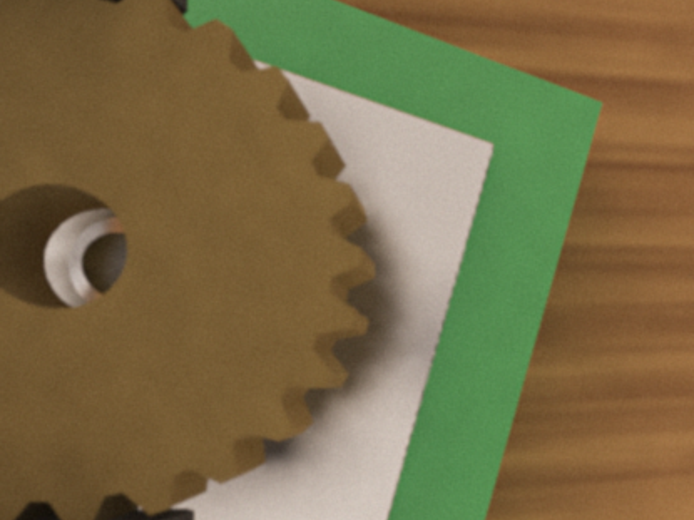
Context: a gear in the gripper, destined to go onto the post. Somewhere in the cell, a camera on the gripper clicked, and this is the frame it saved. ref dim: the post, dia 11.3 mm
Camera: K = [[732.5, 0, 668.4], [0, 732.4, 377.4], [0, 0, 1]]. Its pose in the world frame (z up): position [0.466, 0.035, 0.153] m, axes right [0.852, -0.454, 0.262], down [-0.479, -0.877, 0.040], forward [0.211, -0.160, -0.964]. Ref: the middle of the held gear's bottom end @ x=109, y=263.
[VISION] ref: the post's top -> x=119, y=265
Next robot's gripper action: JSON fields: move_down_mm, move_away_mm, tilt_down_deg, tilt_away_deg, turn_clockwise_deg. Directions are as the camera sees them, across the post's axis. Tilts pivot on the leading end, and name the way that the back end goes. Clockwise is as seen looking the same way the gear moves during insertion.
{"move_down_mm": -0.1, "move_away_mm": 0.0, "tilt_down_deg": 2, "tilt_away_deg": 0, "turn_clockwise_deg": 0}
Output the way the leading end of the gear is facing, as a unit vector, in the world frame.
[-0.02, -0.03, -1.00]
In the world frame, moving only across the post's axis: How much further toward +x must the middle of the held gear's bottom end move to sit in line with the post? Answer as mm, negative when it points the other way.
0
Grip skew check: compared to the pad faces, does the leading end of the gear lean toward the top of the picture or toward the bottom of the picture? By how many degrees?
0°
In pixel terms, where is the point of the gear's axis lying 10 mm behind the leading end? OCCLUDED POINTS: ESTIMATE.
x=58, y=247
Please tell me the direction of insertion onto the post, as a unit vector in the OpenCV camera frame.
[-0.26, -0.04, 0.96]
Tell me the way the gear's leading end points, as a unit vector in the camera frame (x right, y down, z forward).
[-0.26, 0.00, 0.96]
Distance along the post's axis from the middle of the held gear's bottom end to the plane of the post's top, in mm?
2 mm
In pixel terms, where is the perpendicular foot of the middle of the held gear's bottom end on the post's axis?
x=109, y=263
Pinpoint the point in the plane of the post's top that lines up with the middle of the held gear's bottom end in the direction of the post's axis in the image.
x=119, y=265
